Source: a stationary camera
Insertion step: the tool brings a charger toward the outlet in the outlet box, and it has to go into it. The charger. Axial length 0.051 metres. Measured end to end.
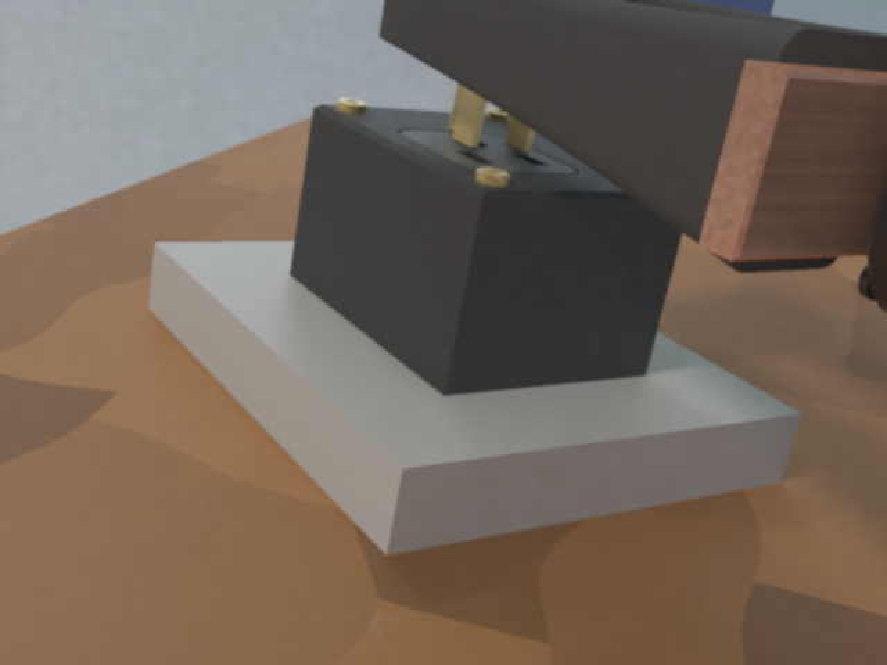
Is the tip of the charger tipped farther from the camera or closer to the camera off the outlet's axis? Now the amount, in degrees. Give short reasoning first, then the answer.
If it were straight, the charger would be seen about 79° from end-on
It's seen about 81° from end-on
Its top leans 81 - 79 = 2° farther from the camera, so its tip points closer to the camera
=> Closer, 2°
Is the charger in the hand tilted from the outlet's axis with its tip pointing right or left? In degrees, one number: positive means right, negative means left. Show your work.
Tip at (476, 140)
10 mm back along its center line: (487, 89)
If it were straight, that would be at (485, 89)
The difference has a component of 1.3 px right
At about 5.23 px/mm, that's 1.3 / 5.23 = 0.2 mm
Its top leans asin(0.2 / 10) = 1° that way, so its tip points left
=> -1
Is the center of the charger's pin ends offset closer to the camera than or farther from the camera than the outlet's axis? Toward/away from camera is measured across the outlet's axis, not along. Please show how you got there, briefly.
Tip at (476, 140), outlet at (487, 151)
Gap along the axis ≈ 0.4 mm
Pushed straight in, it lands at (475, 142)
Its miss has a component of 6.5 px farther from the camera
Scale that way ≈ 1.02 px/mm
Offset = 6.5 / 1.02 = 6.4 mm
=> Farther
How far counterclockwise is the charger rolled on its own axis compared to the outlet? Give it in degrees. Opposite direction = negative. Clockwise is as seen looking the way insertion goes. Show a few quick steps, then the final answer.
Across its tip, its midline runs from (446, 137) to (505, 143)
Matched to the outlet, that would run from (446, 137) to (505, 143)
So it's rolled about 0°
=> 0
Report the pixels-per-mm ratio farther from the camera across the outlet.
1.0
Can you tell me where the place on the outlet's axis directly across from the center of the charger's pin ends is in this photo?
(488, 149)
